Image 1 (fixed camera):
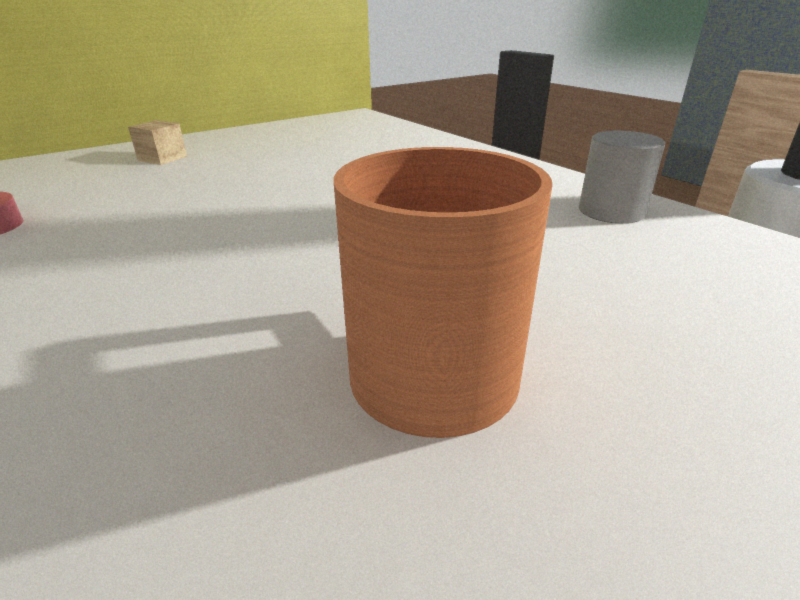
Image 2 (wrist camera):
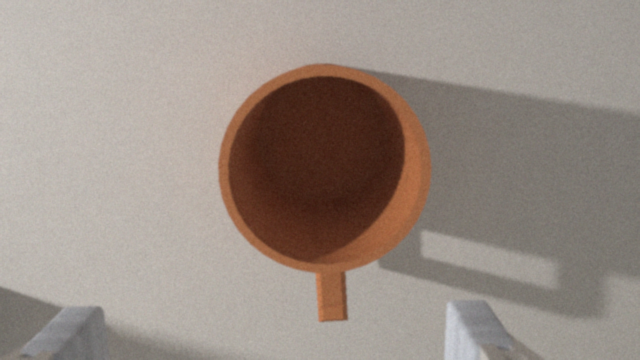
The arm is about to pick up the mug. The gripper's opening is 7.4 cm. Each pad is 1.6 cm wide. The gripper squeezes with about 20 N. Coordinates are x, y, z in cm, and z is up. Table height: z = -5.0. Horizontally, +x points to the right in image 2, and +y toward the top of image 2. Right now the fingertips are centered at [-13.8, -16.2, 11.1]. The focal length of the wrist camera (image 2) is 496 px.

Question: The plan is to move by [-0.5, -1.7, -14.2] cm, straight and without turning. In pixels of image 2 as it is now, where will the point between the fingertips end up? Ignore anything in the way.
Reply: [289, 216]

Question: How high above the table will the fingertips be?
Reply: 1.9 cm

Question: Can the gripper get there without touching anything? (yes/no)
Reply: no
